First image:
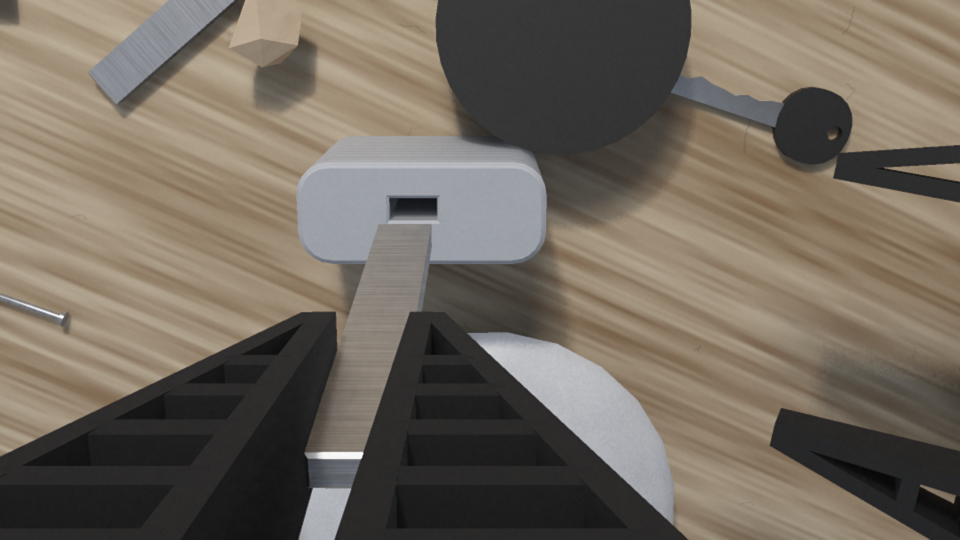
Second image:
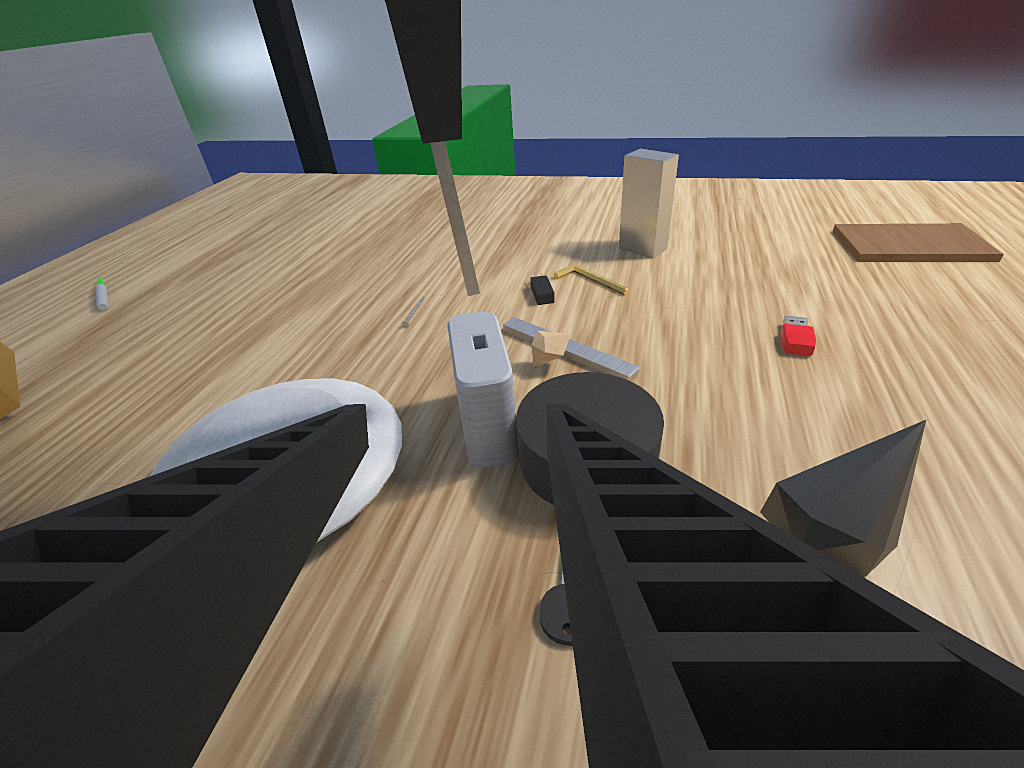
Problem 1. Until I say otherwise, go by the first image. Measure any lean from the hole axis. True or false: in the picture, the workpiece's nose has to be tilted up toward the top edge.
False
